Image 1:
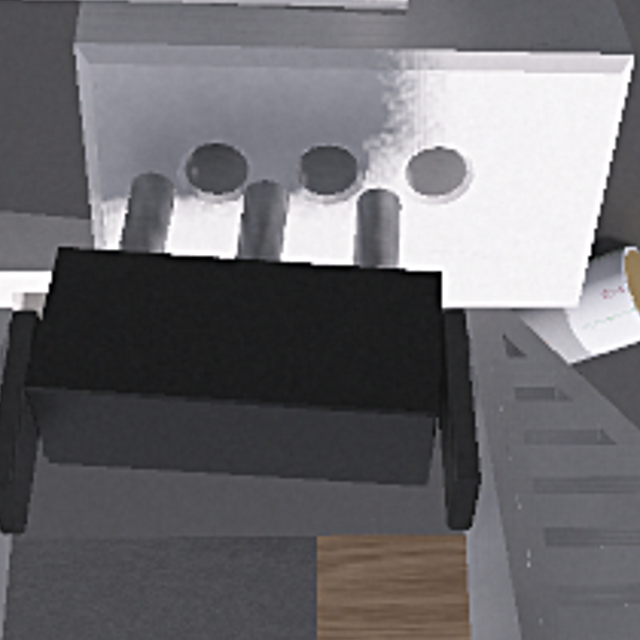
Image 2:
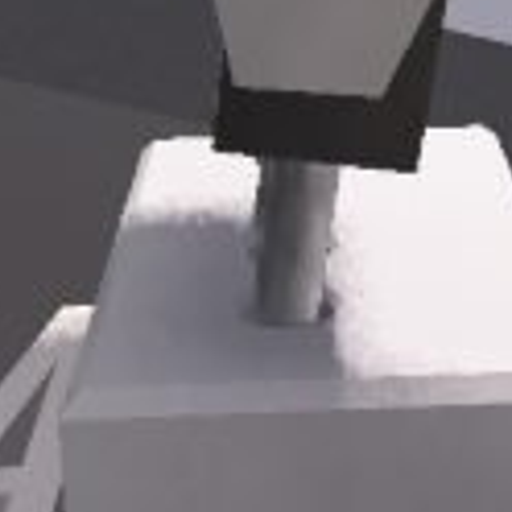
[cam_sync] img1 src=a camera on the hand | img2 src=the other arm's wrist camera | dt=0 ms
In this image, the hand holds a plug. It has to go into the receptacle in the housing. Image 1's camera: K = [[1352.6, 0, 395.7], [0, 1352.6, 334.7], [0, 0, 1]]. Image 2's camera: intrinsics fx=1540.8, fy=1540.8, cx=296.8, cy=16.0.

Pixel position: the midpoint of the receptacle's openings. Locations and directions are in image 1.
(327, 174)
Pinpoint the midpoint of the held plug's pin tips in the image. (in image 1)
(266, 195)
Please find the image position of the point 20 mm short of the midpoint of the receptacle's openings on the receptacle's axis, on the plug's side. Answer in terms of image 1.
(336, 298)
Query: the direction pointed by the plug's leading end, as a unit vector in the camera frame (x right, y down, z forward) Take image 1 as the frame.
[0.04, -0.80, 0.59]
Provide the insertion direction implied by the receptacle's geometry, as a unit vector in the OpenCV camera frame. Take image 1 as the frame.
[-0.08, -0.69, 0.72]
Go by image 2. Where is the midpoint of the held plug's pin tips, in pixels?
(283, 227)
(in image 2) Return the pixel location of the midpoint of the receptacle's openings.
(288, 244)
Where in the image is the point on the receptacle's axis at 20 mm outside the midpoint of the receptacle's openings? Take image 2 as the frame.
(276, 4)
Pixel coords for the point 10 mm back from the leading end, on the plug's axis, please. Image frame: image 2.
(299, 108)
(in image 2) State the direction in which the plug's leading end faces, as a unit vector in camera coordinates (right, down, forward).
[-0.13, 0.94, 0.33]
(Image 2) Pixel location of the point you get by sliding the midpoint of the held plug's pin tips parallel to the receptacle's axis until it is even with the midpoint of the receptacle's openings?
(285, 276)
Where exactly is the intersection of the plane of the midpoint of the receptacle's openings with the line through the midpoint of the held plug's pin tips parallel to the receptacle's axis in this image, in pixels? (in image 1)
(266, 172)
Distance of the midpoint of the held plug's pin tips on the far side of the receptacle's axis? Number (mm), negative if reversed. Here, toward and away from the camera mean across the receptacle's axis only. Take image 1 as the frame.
-1
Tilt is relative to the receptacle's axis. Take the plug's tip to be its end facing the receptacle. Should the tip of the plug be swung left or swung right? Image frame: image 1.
It should be swung left.
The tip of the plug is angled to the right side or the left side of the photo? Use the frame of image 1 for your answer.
It is angled to the right side.
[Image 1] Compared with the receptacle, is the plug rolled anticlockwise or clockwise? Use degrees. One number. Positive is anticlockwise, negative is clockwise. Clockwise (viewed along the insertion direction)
1.5
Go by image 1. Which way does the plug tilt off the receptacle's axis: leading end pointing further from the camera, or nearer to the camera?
nearer
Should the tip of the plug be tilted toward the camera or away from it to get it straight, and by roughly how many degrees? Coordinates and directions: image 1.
Away from the camera, 9.5°
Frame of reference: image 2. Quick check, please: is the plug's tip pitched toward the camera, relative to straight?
No
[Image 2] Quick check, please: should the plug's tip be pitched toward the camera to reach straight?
Yes
